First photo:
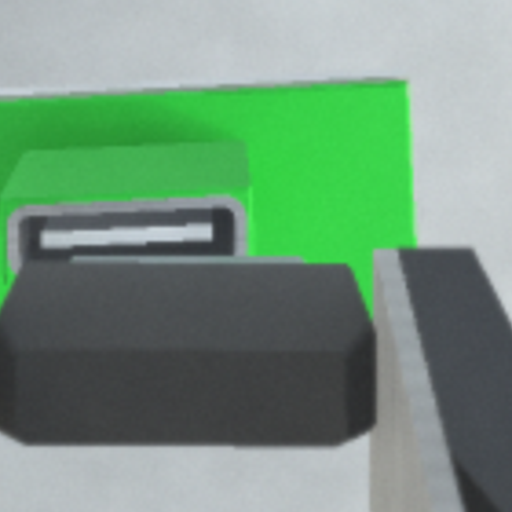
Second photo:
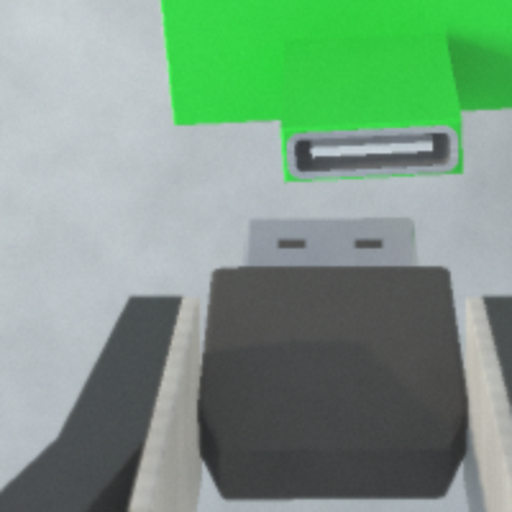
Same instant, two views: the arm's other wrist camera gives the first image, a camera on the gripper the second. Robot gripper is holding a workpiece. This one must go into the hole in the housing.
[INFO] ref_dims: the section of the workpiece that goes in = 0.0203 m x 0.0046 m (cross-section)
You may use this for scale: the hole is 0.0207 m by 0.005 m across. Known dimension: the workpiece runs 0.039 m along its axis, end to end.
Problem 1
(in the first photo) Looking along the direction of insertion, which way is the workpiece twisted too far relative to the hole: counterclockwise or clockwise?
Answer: clockwise
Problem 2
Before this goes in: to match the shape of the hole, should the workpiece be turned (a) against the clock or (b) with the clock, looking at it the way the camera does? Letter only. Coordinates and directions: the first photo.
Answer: a
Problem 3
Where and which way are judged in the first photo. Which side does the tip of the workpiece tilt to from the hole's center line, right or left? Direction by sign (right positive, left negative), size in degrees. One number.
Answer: 0
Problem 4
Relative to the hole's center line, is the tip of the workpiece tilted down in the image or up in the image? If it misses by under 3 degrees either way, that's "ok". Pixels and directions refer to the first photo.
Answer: ok
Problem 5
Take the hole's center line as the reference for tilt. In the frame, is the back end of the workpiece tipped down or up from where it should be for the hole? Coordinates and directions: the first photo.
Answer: up
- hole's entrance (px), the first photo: (127, 237)
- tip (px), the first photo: (187, 282)
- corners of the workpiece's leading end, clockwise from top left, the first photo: (68, 254), (305, 255), (306, 309), (68, 308)
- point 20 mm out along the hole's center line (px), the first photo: (118, 288)
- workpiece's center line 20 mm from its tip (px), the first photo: (184, 334)
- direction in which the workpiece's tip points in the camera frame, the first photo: [0.01, 0.05, 1.00]
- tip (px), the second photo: (329, 233)
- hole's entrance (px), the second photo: (372, 152)
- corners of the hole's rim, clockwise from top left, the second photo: (293, 140), (449, 132), (450, 164), (296, 172)
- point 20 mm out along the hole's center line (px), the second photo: (378, 236)
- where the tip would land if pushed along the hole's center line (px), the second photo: (328, 154)
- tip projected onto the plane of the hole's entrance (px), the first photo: (188, 235)
